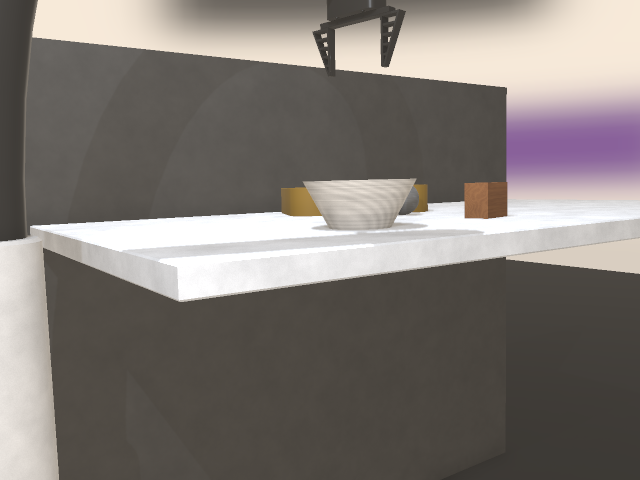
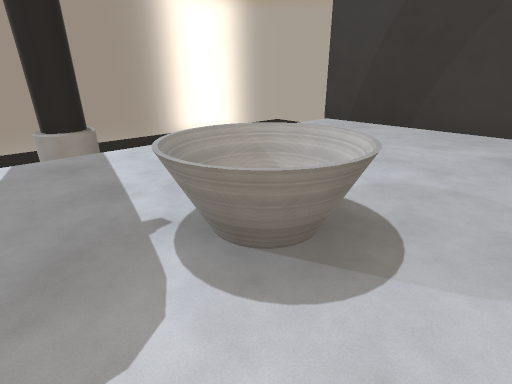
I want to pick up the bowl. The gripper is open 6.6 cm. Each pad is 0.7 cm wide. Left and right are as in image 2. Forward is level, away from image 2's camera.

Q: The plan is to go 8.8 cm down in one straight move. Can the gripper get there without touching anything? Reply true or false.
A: true
